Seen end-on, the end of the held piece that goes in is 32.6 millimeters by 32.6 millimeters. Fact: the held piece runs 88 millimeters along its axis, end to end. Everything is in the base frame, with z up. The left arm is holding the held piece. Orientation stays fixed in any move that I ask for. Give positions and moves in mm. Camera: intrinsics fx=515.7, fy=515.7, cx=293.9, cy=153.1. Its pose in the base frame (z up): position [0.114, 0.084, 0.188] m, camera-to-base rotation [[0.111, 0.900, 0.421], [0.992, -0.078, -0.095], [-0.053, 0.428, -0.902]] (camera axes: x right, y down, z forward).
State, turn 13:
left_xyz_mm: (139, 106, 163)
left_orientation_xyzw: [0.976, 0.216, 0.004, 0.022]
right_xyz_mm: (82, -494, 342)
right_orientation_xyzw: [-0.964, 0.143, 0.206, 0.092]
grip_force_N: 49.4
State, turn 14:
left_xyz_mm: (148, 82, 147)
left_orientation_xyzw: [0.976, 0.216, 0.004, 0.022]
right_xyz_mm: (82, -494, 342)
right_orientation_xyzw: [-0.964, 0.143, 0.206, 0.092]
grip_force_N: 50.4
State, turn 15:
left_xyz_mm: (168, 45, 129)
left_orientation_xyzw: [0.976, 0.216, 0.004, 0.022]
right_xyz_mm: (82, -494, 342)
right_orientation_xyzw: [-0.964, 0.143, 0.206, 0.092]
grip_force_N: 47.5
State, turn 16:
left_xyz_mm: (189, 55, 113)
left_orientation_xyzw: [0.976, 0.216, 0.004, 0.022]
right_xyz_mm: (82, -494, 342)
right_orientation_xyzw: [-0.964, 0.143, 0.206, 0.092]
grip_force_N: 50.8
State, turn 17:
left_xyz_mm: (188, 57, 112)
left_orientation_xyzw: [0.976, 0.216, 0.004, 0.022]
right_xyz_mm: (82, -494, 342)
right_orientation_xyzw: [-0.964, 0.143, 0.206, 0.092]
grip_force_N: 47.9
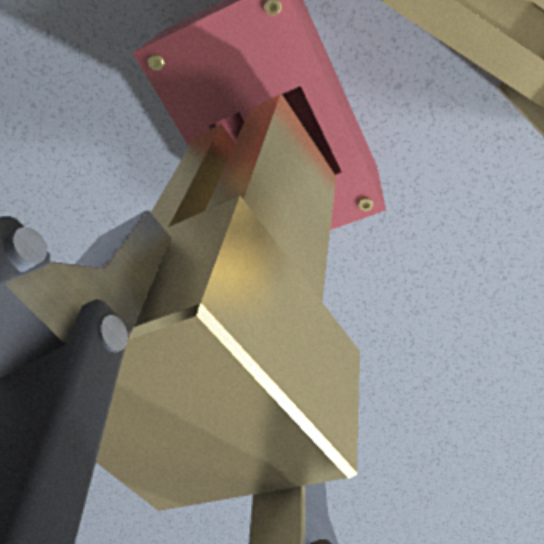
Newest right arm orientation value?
[-0.964, 0.143, 0.206, 0.092]
